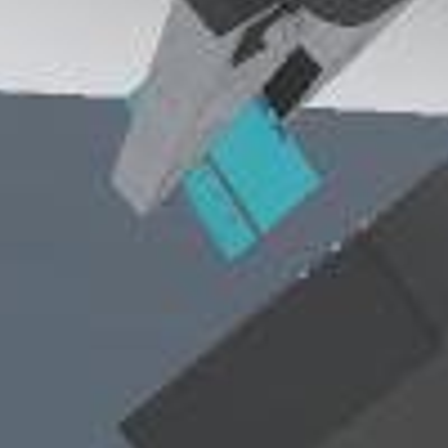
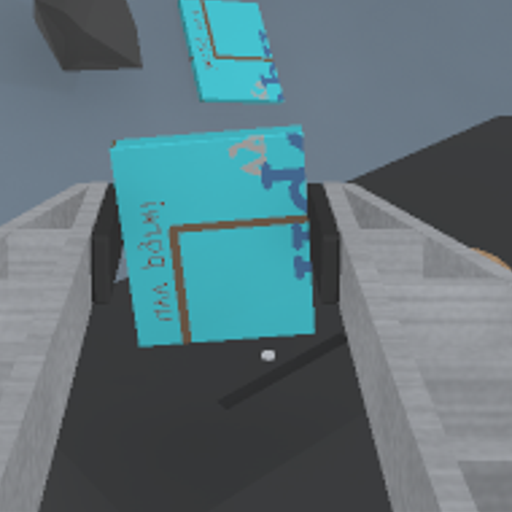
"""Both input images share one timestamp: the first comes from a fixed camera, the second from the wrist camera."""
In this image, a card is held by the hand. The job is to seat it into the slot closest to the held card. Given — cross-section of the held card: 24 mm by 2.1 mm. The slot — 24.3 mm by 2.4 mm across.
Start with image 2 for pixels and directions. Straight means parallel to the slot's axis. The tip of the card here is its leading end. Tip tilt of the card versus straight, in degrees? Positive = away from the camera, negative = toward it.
+8°
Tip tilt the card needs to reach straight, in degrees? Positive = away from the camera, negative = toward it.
-8°
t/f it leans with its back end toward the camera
true
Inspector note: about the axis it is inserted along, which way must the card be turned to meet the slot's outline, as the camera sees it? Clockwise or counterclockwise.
counterclockwise
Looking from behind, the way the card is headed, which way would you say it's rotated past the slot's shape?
Clockwise.
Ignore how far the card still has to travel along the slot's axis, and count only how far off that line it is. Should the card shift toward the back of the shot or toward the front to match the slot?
Toward the back
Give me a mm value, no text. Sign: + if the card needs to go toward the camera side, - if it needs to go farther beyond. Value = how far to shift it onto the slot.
-6
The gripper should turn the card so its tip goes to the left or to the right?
So the tip goes to the left.
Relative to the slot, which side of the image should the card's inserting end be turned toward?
Left
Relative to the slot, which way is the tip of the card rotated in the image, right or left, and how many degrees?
Right, 2 degrees
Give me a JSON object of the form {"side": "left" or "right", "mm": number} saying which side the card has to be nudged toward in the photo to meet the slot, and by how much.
{"side": "right", "mm": 8}
